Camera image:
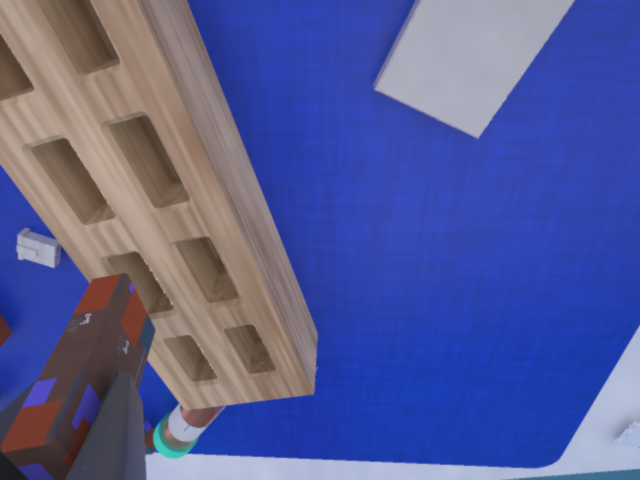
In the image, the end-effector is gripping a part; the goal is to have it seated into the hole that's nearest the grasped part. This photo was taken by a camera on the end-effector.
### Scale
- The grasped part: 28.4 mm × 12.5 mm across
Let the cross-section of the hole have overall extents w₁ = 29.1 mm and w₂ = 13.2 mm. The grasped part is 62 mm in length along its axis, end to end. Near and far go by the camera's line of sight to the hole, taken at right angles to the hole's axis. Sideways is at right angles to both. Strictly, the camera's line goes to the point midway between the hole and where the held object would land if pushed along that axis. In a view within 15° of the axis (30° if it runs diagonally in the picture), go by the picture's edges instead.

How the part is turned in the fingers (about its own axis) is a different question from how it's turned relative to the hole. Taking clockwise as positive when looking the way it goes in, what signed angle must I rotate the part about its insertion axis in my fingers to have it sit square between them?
9.2°

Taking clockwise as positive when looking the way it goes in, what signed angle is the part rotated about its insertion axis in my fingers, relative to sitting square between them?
-9.2°

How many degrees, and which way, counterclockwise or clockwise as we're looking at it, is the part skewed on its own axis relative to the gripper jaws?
9.2 degrees counterclockwise

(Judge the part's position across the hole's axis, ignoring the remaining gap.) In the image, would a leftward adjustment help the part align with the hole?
No

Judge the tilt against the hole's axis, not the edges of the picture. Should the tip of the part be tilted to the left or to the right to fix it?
The tip should be tilted to the right.

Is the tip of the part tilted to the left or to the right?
The tip is tilted to the left.

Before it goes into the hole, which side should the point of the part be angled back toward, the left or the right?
It should be angled back toward the right.

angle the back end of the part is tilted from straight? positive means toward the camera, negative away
+6.8°

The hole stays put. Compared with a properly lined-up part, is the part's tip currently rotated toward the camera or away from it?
The tip is rotated 6.8° away from the camera.

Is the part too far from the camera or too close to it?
Too far from the camera, by 4.1 mm.

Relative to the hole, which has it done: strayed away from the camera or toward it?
away

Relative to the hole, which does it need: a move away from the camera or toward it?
toward

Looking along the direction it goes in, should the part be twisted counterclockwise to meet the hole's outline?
Yes.

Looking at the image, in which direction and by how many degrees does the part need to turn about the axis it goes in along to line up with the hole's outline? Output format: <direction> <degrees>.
counterclockwise 6.9

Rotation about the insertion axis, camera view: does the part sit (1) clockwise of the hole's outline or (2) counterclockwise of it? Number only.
1
